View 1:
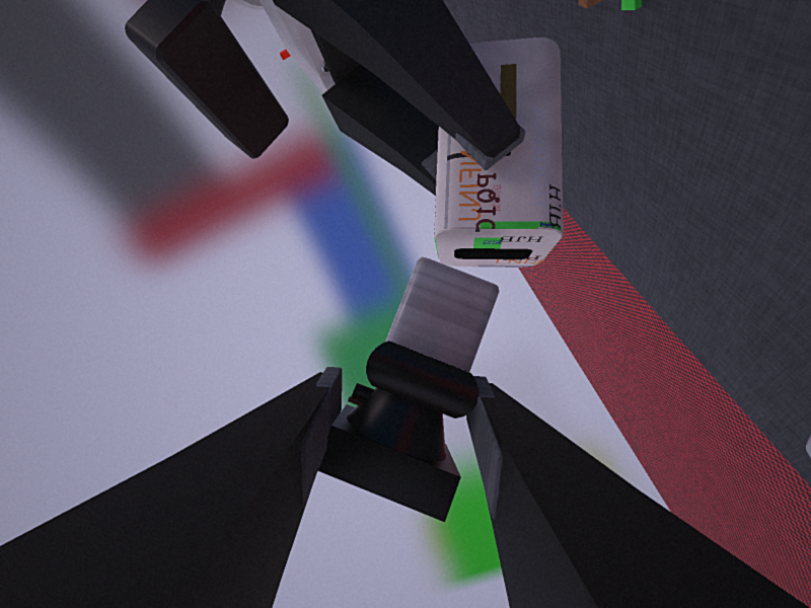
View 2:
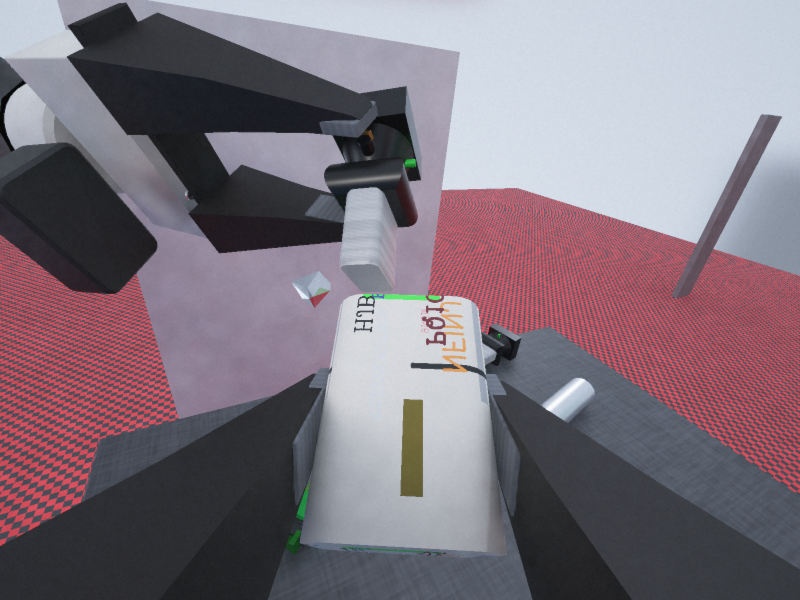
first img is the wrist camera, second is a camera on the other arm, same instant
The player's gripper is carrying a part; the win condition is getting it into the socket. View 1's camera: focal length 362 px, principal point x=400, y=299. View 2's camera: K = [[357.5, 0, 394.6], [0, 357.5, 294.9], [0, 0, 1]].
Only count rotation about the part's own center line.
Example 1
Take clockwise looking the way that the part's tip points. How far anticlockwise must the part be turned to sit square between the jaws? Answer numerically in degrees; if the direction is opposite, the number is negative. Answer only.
2

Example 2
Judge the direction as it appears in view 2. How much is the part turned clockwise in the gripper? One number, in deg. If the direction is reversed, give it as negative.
-2

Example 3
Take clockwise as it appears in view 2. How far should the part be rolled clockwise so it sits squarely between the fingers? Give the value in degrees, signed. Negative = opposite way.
2

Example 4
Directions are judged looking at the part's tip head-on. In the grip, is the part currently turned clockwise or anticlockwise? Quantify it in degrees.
anticlockwise, 2°

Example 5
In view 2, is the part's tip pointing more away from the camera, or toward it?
toward
